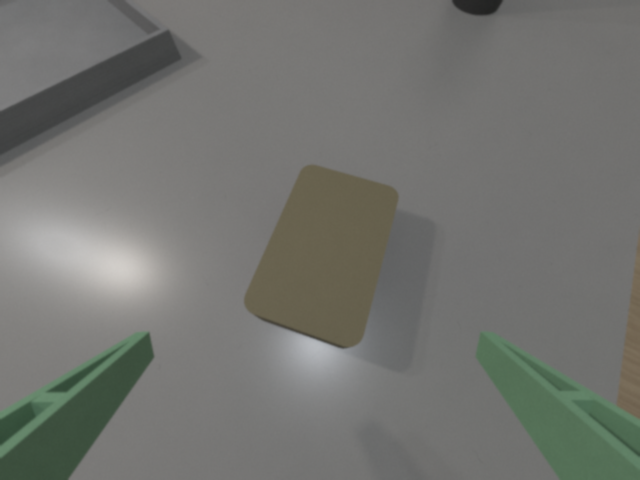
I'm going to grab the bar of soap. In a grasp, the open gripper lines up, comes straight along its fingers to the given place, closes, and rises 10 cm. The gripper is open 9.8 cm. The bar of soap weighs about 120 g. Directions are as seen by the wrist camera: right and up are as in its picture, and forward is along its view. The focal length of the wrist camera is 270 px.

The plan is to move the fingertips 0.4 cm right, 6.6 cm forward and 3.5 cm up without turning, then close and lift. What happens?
It's held firmly, and lifts cleanly.
